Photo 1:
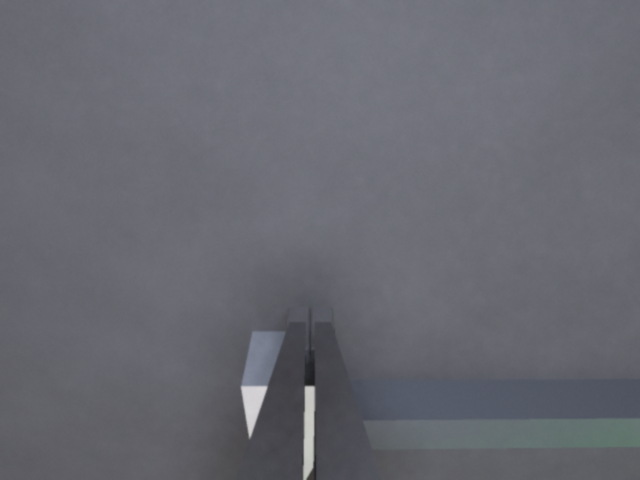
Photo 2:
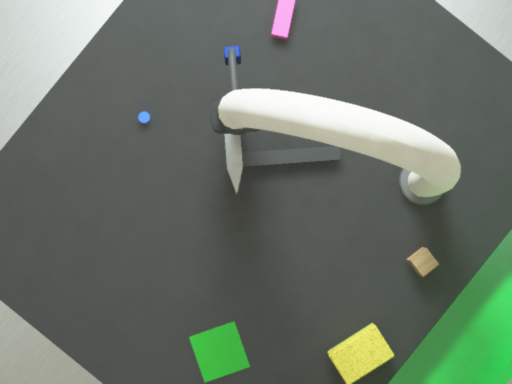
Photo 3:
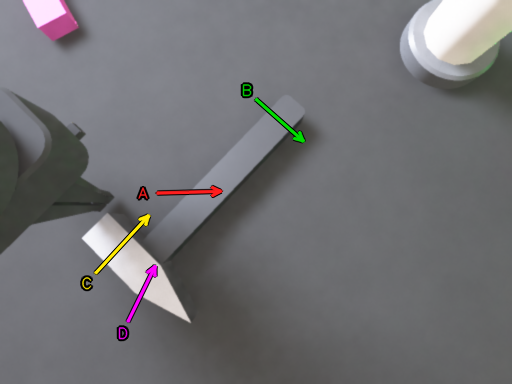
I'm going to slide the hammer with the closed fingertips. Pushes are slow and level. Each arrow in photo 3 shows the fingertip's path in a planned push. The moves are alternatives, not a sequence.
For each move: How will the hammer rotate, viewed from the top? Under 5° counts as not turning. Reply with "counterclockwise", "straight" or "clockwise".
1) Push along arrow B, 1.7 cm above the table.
clockwise
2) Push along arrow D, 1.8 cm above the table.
counterclockwise
